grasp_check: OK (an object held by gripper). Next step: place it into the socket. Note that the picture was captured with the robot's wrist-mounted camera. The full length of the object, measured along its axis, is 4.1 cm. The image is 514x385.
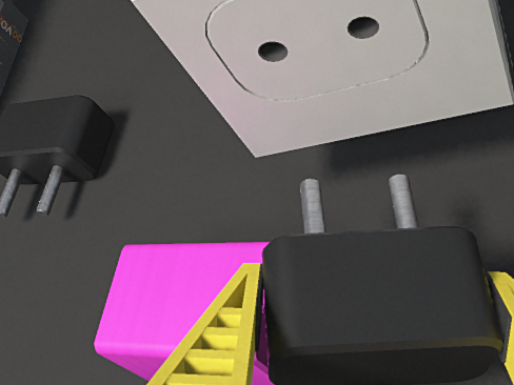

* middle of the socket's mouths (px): (316, 40)
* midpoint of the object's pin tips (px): (354, 180)
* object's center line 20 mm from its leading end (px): (367, 264)
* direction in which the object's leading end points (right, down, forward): [-0.05, -0.80, 0.60]
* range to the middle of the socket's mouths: 14.0 cm
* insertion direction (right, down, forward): [0.05, -0.83, 0.56]
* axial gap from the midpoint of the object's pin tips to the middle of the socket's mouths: 16.5 mm
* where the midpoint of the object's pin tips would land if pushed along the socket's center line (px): (352, 118)
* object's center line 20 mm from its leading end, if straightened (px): (356, 266)
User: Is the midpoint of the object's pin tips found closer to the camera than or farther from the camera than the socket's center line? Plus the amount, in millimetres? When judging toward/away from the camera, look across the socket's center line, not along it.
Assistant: 26.3 mm farther
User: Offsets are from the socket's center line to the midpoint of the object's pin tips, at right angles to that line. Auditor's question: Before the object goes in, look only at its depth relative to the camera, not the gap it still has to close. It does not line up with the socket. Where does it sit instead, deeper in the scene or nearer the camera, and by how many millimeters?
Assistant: Deeper in the scene, 26.3 mm
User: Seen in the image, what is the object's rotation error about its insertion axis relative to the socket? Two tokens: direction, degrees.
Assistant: clockwise 23
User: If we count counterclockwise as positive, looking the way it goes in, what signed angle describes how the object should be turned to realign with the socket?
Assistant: 23°
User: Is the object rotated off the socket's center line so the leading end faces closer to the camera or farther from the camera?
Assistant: farther
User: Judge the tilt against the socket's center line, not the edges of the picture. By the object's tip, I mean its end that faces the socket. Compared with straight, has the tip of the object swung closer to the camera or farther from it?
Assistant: farther
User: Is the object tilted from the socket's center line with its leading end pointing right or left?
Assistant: left
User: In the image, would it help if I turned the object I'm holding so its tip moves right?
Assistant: Yes
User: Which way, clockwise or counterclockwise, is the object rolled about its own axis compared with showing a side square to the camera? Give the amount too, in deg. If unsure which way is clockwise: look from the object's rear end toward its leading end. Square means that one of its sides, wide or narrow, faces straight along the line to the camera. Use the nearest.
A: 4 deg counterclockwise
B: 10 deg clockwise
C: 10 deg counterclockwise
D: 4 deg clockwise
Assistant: B
